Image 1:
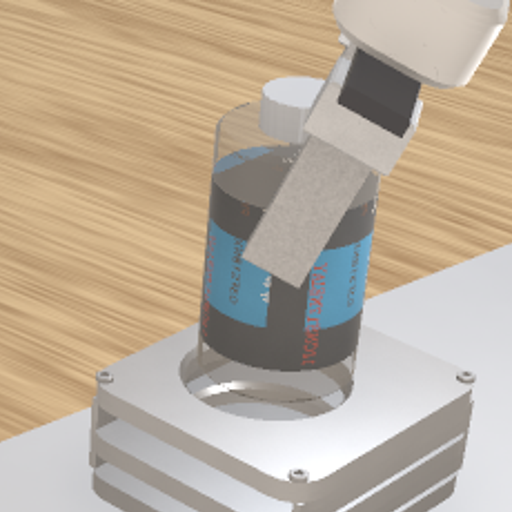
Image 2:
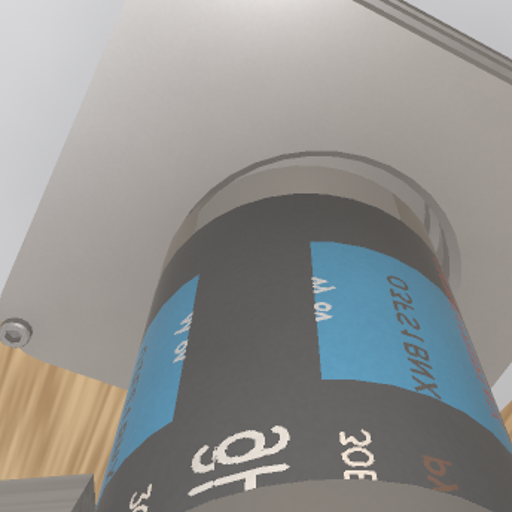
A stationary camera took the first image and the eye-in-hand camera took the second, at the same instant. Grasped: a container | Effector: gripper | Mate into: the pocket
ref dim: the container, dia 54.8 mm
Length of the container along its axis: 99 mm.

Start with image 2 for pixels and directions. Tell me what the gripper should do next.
Shift the container 3 mm right and 2 mm away from the camera. Then guide it straight in.
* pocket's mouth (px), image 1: [266, 375]
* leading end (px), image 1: [274, 365]
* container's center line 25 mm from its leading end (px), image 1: [282, 301]
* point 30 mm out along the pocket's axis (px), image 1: [274, 298]
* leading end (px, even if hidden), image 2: [301, 285]
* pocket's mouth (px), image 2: [315, 285]
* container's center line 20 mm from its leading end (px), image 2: [305, 352]
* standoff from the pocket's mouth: 3 mm
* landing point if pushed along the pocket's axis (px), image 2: [300, 277]
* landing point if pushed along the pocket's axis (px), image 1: [274, 372]

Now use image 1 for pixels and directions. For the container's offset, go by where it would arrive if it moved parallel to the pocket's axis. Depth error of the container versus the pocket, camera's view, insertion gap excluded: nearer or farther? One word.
farther

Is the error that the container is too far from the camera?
Yes

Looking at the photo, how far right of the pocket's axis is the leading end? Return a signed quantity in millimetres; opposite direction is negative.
3

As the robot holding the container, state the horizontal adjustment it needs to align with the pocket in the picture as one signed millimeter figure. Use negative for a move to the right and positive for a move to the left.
+3 mm

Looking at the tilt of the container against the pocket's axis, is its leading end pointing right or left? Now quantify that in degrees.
0 degrees
